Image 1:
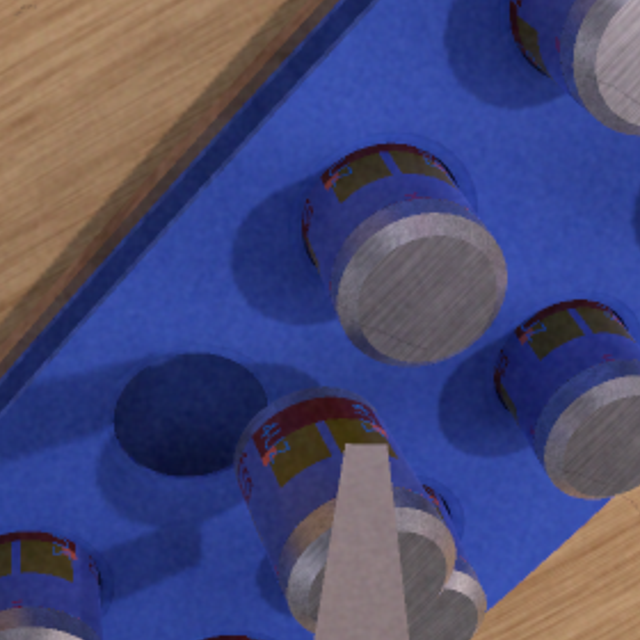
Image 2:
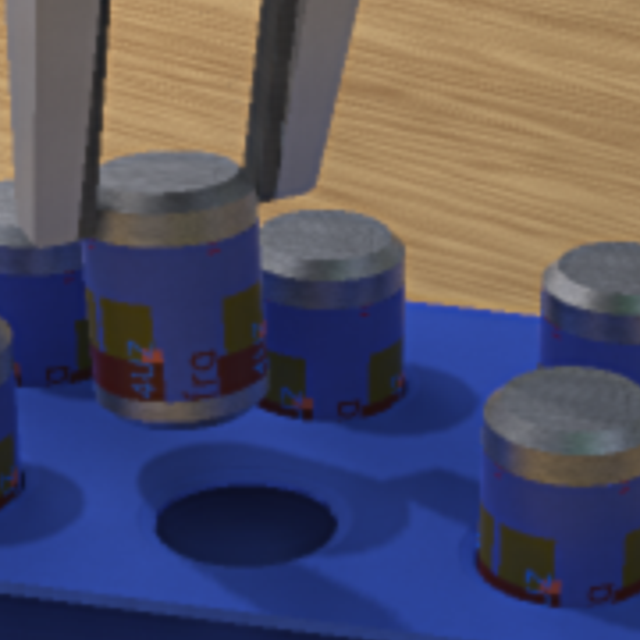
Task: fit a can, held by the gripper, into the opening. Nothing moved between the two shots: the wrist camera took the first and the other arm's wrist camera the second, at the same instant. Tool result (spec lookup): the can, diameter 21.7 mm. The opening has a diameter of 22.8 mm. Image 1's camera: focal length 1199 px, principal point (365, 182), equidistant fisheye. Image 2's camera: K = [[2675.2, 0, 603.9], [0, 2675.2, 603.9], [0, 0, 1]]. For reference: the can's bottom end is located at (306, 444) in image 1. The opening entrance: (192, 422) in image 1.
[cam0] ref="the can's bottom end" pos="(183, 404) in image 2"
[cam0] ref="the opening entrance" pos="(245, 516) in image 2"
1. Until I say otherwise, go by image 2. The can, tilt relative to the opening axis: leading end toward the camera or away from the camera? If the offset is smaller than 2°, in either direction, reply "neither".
Toward
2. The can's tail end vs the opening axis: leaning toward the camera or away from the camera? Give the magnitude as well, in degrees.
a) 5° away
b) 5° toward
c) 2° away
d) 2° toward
a
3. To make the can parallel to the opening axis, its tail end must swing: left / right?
Right
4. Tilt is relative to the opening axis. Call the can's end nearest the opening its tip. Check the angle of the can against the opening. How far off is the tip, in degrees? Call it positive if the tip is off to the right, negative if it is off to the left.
+3°
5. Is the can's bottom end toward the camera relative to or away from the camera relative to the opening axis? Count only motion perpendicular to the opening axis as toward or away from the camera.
Away
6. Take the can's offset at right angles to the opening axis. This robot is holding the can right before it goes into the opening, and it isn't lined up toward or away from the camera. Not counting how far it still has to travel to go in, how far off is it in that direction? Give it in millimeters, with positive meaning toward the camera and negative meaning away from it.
-13.0 mm
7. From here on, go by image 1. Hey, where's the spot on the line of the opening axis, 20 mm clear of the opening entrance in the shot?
(210, 510)
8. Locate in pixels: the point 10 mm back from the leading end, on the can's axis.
(327, 486)
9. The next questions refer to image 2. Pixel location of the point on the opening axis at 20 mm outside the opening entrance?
(243, 370)
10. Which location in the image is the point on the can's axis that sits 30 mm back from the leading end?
(165, 174)
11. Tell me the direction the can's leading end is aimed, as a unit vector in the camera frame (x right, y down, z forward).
[0.00, 0.90, 0.44]
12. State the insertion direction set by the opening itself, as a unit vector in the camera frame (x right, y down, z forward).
[-0.05, 0.86, 0.50]
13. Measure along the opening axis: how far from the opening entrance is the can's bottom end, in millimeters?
9.1 mm
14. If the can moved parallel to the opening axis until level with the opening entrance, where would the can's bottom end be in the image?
(185, 468)
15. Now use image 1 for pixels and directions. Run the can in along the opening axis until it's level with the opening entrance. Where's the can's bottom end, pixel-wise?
(293, 406)
